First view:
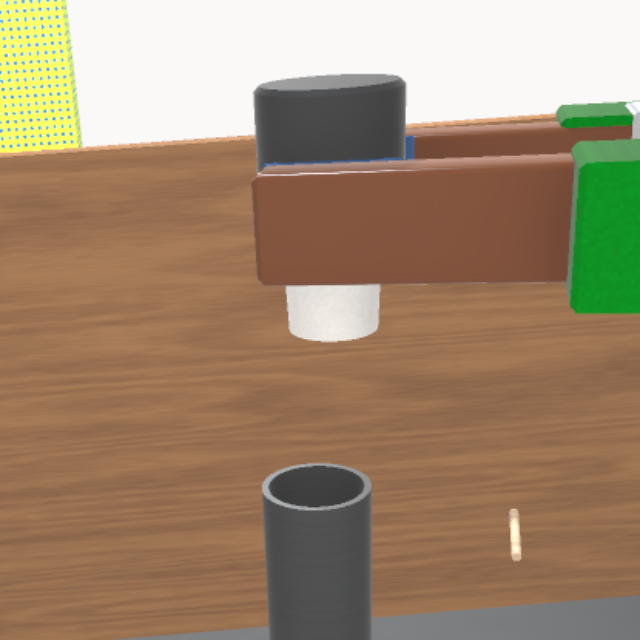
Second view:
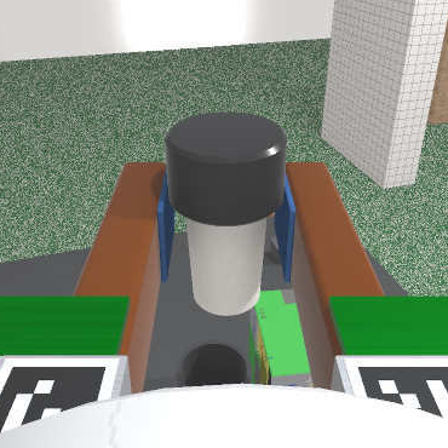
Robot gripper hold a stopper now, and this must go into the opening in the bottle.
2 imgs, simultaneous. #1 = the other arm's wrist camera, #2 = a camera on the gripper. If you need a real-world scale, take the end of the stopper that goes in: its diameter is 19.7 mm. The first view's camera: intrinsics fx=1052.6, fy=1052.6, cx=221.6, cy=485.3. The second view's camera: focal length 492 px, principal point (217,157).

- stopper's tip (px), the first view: (333,327)
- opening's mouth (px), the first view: (316,485)
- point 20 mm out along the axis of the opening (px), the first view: (314,397)
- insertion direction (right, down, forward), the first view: [0.06, 0.90, 0.43]
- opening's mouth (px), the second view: (213,369)
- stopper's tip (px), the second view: (226,291)
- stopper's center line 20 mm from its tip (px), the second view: (226,229)
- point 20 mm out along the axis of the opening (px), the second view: (213,320)
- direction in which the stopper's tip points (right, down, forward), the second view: [0.01, 0.90, 0.44]
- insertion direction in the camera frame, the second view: [0.00, 0.90, 0.44]
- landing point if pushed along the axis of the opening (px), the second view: (225,379)
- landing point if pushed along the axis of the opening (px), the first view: (336,479)

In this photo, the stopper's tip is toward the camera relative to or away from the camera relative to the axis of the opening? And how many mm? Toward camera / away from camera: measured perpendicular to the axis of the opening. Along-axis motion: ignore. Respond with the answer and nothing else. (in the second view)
toward, 3.7 mm

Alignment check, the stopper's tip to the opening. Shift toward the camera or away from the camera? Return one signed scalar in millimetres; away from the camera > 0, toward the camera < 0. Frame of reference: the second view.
3.7

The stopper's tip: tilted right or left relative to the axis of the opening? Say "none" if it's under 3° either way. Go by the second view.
none

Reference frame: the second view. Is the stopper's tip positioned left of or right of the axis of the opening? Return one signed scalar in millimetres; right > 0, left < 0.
3.6

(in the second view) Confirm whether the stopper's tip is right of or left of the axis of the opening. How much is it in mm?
right, 3.6 mm

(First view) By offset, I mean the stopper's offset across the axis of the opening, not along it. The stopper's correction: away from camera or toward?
Toward the camera.

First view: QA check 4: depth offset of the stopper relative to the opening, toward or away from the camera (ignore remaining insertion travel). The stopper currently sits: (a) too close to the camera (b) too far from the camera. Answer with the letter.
b

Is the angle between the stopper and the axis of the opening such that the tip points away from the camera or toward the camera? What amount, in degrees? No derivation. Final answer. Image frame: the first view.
away, 0.7°

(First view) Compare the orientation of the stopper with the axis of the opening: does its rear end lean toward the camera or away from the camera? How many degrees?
toward, 0.7°
